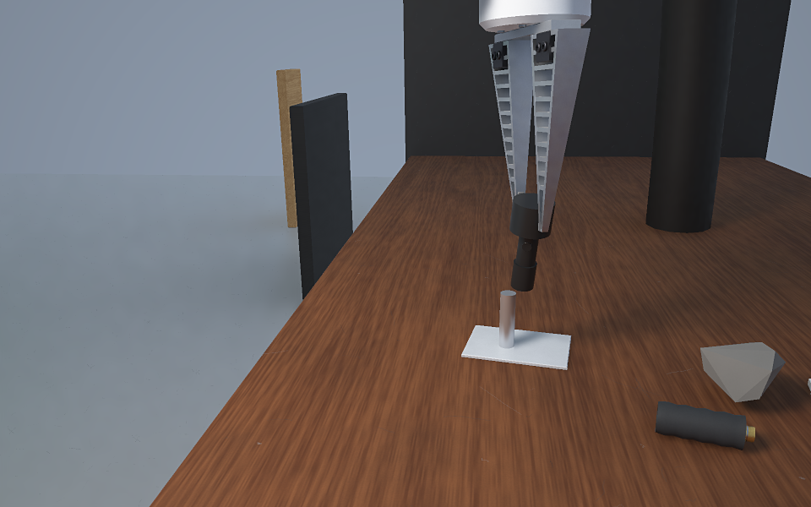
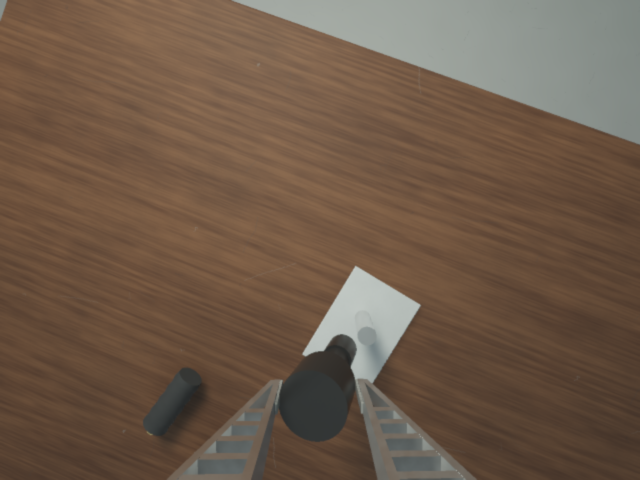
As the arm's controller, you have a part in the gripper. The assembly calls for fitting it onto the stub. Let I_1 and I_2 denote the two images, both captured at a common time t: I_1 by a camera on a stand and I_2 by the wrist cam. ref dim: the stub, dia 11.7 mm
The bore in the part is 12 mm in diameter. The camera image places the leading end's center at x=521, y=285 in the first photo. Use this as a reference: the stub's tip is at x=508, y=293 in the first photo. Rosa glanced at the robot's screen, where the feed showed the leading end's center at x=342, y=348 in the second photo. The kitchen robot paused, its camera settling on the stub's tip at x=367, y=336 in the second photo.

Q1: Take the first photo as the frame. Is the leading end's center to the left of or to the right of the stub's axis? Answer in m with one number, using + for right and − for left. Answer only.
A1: 0.0098
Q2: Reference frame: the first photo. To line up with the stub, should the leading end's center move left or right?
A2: left
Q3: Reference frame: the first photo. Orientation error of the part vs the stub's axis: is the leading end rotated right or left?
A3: left
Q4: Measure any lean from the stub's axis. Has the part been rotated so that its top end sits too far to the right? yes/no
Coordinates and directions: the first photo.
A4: yes
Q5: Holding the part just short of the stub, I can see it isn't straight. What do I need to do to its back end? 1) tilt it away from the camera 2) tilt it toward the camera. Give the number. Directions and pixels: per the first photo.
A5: 1
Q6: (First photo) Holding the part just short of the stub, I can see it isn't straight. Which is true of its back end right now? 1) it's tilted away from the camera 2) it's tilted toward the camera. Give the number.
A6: 2
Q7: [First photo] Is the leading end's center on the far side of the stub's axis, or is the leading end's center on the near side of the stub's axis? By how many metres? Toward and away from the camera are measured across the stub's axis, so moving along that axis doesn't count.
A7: near side, 0.0120 m
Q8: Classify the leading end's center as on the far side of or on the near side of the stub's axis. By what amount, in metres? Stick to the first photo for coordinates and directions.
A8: near side, 0.0120 m
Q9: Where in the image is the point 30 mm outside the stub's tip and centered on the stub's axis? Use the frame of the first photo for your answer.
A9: x=509, y=255
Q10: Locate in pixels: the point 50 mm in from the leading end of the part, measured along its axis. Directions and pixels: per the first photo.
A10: x=530, y=223
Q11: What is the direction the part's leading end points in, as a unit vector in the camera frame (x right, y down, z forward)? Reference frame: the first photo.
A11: [-0.04, 0.88, 0.47]
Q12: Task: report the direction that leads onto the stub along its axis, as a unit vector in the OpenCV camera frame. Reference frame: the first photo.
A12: [0.02, 0.95, 0.31]
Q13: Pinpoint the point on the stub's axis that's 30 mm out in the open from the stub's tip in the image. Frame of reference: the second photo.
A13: x=371, y=353
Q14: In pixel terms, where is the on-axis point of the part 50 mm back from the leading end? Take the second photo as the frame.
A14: x=322, y=386
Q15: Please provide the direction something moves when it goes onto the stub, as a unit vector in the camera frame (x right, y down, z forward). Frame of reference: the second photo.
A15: [0.06, -0.02, 1.00]
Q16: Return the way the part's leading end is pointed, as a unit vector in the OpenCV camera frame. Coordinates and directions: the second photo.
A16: [0.24, -0.03, 0.97]
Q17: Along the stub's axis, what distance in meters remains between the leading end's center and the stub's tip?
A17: 0.0108 m
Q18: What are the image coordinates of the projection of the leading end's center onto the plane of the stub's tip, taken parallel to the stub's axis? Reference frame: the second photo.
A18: x=342, y=342
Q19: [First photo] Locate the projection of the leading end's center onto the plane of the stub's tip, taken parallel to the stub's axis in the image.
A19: x=521, y=299
